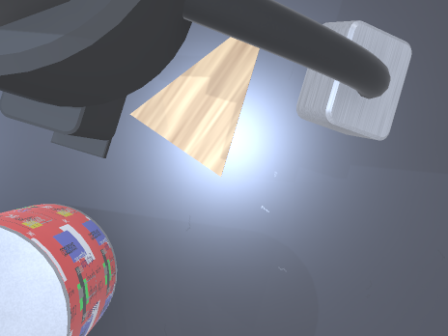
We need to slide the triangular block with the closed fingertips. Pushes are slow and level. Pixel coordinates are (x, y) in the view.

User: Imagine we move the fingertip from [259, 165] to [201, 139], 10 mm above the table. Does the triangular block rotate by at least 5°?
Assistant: Yes
